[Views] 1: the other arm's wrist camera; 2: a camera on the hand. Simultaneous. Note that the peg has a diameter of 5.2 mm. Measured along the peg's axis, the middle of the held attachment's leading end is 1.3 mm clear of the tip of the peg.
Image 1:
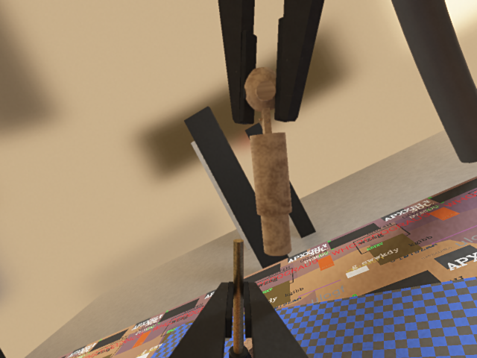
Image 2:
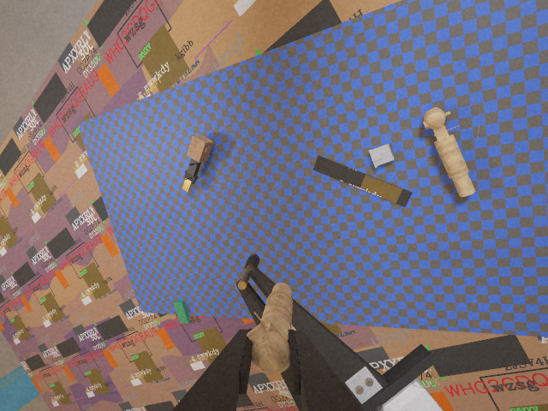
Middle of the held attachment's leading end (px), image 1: (277, 251)
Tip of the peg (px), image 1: (238, 240)
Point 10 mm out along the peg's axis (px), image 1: (238, 220)
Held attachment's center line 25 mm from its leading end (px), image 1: (272, 193)
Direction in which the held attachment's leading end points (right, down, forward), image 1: [0.10, 0.99, 0.11]
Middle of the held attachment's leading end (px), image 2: (281, 291)
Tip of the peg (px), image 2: (242, 285)
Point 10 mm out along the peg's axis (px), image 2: (240, 290)
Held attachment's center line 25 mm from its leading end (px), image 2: (278, 308)
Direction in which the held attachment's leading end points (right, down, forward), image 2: [0.09, -0.08, 0.99]
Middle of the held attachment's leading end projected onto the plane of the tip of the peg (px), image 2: (281, 291)
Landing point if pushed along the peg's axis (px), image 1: (277, 254)
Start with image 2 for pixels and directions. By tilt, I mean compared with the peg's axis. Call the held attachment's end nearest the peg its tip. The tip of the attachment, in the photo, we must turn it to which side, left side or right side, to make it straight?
left
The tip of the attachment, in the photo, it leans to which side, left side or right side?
right
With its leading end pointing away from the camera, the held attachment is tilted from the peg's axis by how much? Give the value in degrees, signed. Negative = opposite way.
-5
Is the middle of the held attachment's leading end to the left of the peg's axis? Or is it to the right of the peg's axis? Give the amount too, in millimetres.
Right, 24.5 mm
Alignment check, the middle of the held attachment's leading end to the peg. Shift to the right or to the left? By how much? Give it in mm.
Left, 24.5 mm
